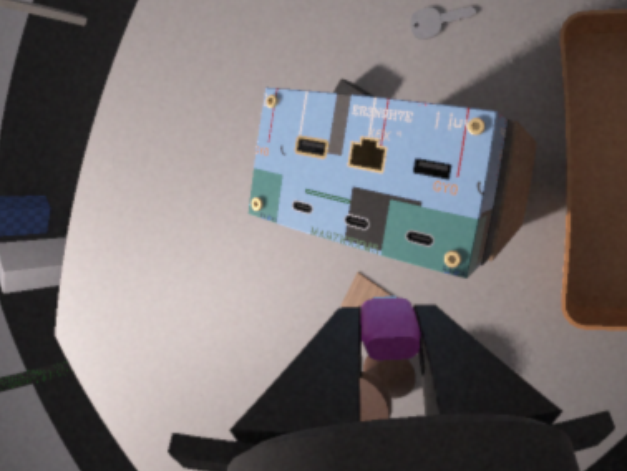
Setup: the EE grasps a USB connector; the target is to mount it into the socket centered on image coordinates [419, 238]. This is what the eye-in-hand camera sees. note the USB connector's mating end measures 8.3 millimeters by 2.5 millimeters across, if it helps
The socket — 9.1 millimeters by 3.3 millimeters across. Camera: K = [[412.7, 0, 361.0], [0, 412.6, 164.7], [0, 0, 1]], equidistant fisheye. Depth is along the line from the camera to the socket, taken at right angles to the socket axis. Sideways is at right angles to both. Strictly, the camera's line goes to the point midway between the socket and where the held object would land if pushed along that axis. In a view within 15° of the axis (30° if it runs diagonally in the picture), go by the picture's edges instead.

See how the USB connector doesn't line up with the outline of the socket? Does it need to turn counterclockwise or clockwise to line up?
clockwise
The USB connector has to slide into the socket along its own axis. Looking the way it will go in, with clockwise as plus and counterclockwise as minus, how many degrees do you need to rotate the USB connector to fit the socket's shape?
+9°
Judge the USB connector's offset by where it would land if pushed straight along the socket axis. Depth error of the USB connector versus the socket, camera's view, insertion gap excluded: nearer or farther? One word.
farther
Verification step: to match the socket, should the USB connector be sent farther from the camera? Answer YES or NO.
NO
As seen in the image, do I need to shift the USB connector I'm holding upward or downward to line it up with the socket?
upward
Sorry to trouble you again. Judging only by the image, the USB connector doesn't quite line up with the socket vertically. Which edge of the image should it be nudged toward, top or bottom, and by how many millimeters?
Top, 11.9 mm
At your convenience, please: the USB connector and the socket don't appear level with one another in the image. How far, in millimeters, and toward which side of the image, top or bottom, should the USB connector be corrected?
Toward the top, 11.9 mm
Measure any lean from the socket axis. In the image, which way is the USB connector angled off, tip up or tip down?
Tip up
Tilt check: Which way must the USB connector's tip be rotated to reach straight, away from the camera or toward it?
The tip must be rotated 21° toward the camera.
